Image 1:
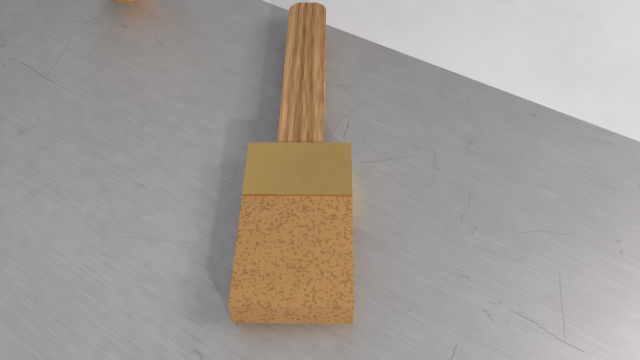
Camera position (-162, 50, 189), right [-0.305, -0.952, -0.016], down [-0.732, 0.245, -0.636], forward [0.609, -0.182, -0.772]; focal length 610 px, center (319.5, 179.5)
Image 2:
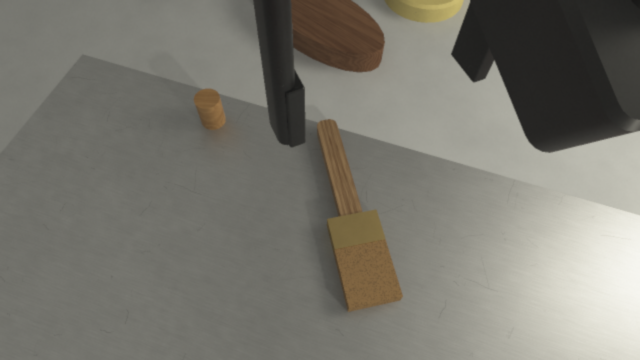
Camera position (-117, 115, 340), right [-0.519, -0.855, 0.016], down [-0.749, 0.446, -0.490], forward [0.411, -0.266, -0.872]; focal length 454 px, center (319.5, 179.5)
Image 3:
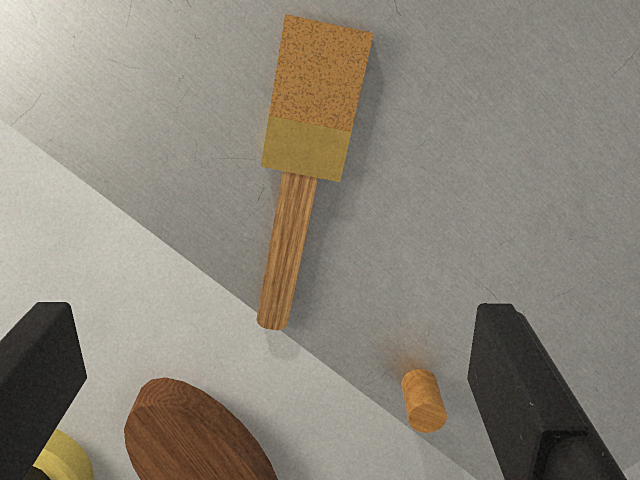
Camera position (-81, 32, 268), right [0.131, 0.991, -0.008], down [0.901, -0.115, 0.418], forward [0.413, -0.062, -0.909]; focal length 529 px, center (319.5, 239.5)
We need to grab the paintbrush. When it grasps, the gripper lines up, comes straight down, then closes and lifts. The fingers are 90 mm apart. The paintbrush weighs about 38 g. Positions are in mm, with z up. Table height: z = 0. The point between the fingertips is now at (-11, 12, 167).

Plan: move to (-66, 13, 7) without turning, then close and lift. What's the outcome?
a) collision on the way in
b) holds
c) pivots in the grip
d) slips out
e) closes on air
b
